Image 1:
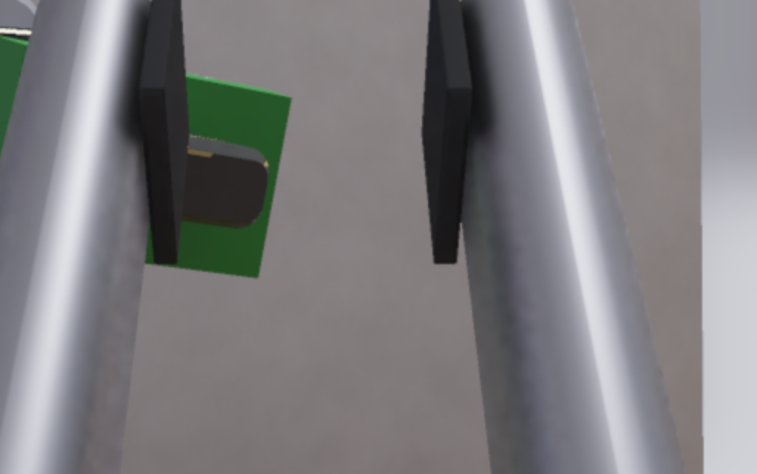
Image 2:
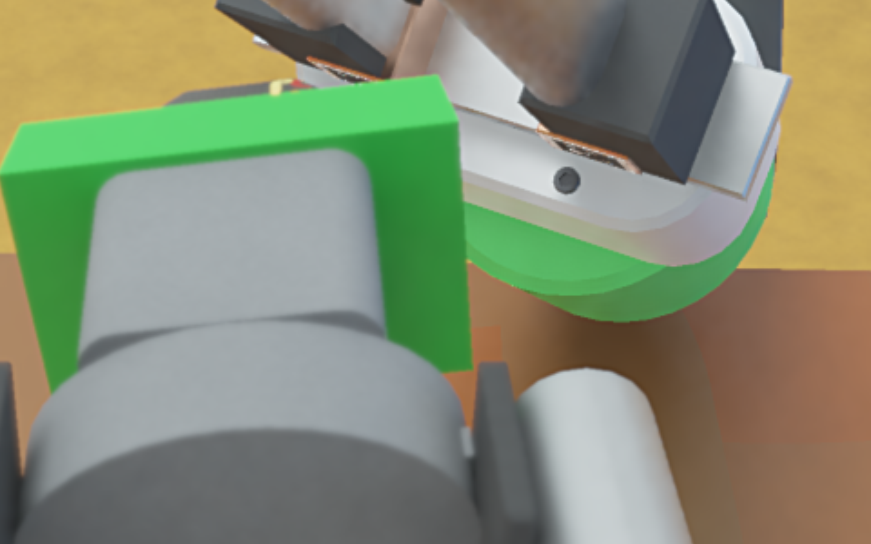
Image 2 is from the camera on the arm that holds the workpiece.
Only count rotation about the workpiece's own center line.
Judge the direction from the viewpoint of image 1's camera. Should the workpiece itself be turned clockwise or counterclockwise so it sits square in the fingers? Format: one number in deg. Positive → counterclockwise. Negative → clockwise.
7.3
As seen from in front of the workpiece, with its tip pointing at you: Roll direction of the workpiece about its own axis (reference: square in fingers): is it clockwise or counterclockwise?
clockwise
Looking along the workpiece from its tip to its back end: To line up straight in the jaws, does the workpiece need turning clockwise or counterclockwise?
counterclockwise
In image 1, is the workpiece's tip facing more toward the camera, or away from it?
toward
